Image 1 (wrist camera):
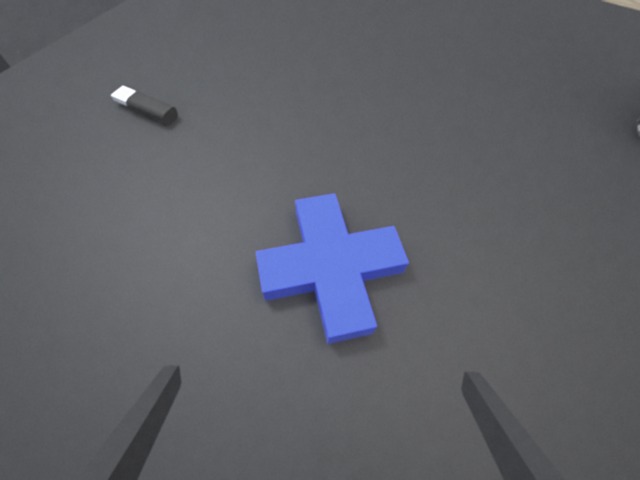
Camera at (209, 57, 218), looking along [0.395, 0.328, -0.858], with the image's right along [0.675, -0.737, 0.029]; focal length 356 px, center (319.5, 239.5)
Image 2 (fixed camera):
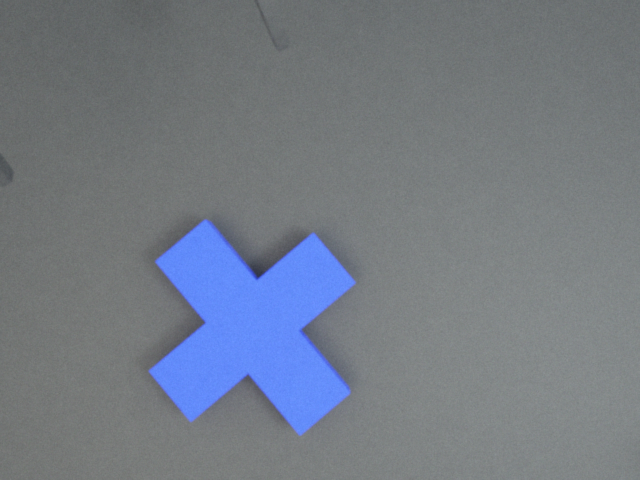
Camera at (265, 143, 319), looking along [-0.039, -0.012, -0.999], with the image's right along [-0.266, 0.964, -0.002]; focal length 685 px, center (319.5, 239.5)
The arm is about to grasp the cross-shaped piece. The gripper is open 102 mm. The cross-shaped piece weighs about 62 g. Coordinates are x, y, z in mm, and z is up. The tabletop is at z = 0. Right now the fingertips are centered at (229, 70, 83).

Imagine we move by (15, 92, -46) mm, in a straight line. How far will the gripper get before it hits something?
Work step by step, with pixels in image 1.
Path of the gripper's tip: (322, 377) to (219, 256)
Height above the table: 83 mm to 36 mm
Nothing is in the way.
Answer: All the way
